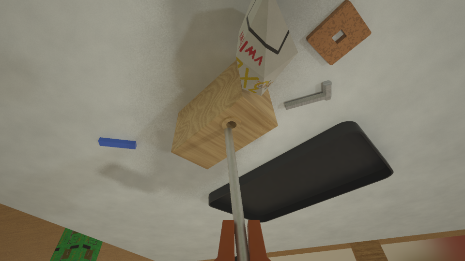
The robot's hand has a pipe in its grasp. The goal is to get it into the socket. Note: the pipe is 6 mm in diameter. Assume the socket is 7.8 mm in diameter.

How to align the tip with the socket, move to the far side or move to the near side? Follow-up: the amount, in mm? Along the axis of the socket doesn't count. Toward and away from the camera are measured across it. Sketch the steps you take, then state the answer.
Tip at (228, 130), socket at (231, 125)
Gap along the axis ≈ 0.3 mm
Pushed straight in, it lands at (228, 130)
Its miss has a component of 4.9 px to the far side
Scale that way ≈ 0.92 px/mm
Offset = 4.9 / 0.92 = 5.3 mm
So: 5.3 mm to the near side
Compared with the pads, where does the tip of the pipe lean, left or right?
Left
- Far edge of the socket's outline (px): (231, 128)
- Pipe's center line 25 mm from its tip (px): (231, 157)
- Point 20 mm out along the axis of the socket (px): (232, 146)
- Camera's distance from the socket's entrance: 15.3 cm
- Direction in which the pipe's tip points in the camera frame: [-0.10, -0.72, 0.69]
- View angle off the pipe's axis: 46°
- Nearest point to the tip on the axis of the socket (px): (231, 125)
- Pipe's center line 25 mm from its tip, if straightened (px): (229, 157)
